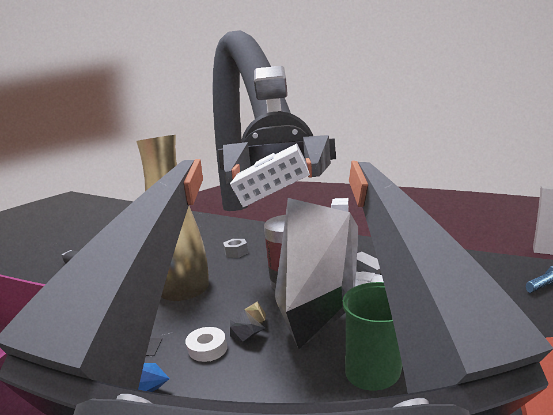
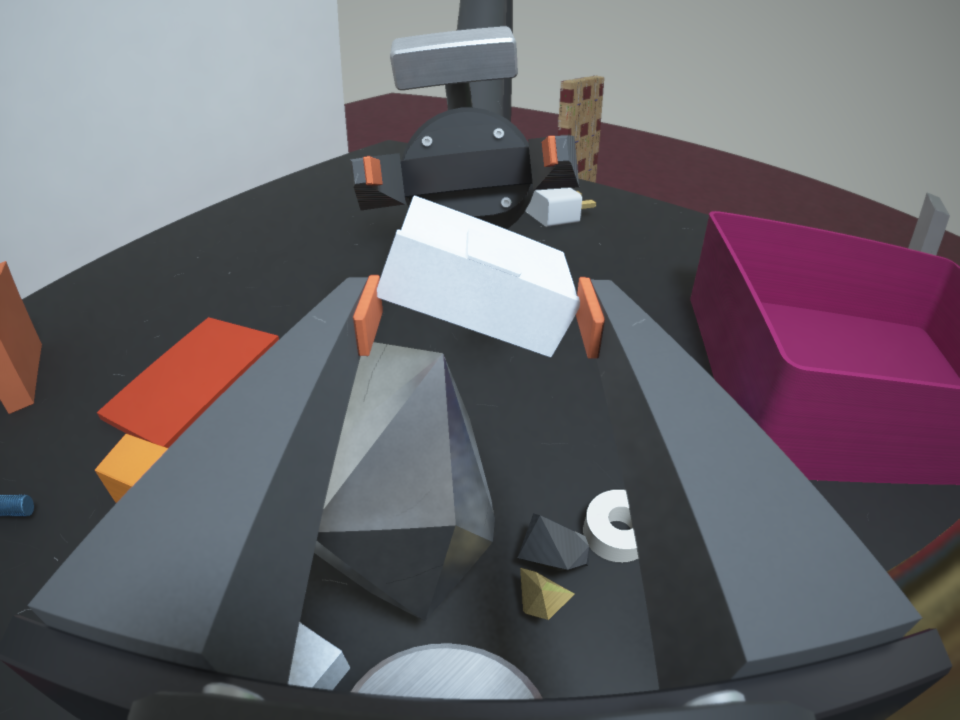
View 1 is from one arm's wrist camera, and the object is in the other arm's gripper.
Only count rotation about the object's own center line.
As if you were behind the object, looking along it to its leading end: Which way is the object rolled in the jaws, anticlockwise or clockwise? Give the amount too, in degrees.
22° clockwise

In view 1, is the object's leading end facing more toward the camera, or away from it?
Toward

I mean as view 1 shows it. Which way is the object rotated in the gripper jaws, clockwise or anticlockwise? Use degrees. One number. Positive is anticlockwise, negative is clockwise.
+22

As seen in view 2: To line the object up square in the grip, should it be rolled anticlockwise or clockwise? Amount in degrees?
22° anticlockwise
